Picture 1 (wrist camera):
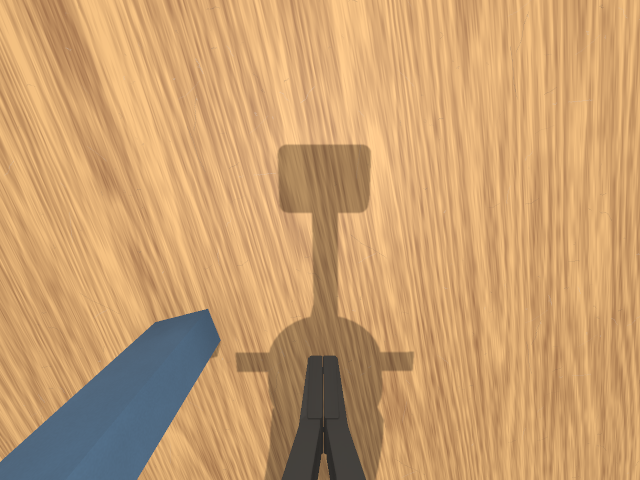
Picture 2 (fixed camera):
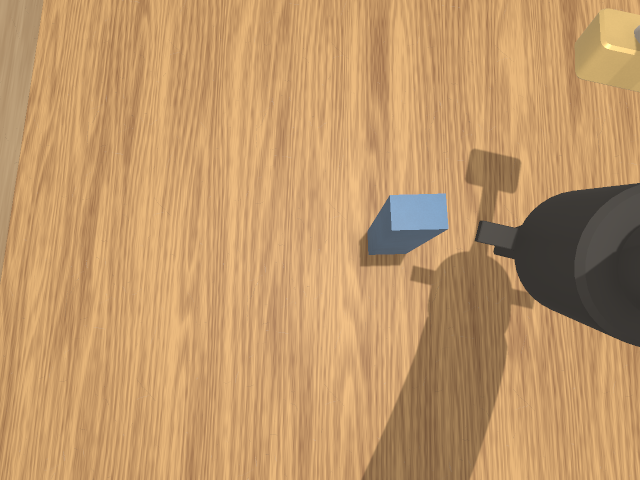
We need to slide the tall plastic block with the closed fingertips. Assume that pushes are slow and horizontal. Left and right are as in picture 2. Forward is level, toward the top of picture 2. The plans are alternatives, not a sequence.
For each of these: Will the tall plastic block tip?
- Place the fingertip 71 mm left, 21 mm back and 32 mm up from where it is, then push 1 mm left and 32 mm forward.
Yes.
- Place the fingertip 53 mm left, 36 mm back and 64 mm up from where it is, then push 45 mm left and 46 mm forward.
Yes.
